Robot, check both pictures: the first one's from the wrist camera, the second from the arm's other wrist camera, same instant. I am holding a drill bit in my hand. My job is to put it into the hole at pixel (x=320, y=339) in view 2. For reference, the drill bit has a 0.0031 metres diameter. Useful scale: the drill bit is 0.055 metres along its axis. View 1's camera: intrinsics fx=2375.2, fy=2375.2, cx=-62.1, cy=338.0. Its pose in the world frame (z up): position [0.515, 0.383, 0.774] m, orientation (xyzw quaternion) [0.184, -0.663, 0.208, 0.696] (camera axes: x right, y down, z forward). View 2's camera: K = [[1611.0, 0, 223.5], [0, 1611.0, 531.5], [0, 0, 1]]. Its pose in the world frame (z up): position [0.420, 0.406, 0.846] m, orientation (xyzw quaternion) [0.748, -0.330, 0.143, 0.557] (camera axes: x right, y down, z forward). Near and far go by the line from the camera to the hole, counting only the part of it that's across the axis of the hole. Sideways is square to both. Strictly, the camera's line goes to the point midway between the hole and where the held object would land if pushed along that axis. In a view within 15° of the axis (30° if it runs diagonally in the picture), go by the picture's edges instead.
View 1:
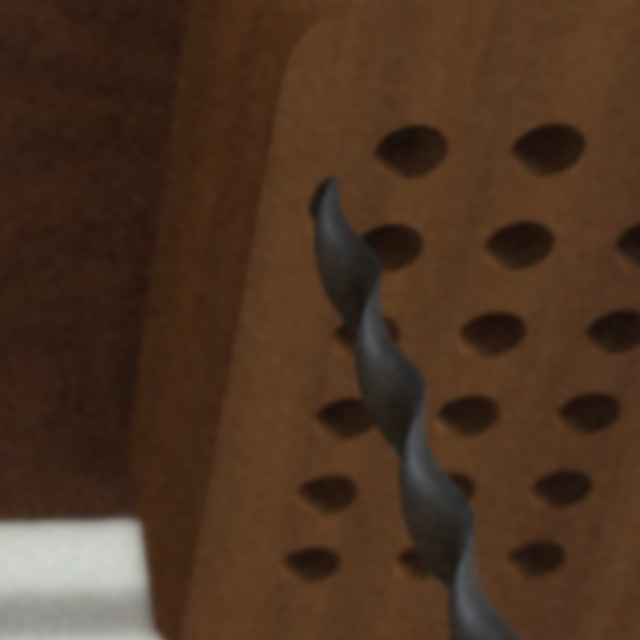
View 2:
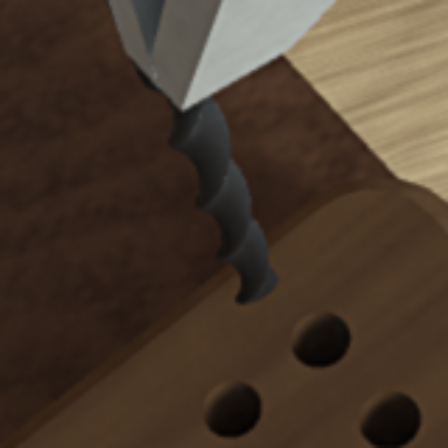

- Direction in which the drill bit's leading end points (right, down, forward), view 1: [-0.15, -0.74, 0.66]
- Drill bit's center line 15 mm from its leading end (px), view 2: (221, 197)
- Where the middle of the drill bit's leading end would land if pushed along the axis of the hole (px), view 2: (262, 302)
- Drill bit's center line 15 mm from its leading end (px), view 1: (403, 418)
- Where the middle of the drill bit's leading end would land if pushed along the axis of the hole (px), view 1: (318, 171)
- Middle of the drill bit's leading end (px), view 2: (256, 289)
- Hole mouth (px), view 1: (410, 152)
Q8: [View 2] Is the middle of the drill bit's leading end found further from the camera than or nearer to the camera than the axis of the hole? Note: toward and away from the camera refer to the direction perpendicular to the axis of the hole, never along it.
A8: Further
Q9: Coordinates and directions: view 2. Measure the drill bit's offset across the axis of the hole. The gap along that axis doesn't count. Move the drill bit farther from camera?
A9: No
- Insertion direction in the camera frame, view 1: [-0.05, -0.75, 0.66]
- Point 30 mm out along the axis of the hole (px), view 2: (223, 98)
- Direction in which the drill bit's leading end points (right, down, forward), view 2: [0.15, 0.19, 0.97]
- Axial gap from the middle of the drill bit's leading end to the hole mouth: 2.0 mm
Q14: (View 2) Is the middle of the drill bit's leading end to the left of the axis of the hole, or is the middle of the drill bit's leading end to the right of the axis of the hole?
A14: Left
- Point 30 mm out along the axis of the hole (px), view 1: (535, 630)
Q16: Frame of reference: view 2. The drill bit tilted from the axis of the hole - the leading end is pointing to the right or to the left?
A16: Left
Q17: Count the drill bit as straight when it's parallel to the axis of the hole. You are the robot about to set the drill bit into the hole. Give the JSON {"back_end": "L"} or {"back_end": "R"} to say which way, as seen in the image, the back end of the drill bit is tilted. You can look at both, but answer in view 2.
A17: {"back_end": "R"}
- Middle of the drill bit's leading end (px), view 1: (324, 197)
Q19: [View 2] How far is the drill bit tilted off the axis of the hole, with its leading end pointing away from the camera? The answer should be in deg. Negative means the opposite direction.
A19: 5
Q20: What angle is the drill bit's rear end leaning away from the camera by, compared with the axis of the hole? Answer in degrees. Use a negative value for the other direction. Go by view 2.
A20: -5
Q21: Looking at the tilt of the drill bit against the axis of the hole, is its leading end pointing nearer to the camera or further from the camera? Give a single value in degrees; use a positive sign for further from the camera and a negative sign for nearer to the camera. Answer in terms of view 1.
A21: -2
